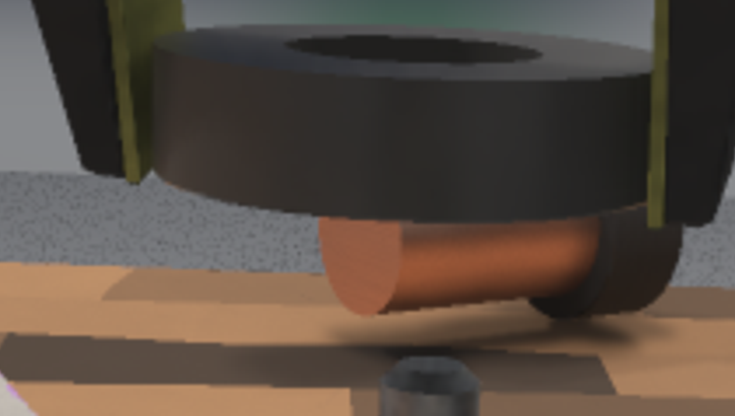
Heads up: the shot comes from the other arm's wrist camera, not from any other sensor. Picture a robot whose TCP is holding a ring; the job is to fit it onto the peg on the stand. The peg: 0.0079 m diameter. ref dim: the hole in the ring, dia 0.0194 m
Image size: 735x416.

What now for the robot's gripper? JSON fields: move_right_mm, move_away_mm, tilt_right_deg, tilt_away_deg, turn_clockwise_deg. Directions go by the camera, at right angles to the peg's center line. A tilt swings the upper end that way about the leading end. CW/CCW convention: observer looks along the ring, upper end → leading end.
{"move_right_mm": 2.2, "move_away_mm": -0.4, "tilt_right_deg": 0, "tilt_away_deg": 0, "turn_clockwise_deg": 0}
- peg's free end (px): (431, 364)
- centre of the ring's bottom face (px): (409, 177)
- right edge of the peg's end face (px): (463, 365)
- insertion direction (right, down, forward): [-0.04, 0.95, 0.30]
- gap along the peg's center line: 14.5 mm
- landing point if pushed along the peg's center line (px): (403, 361)
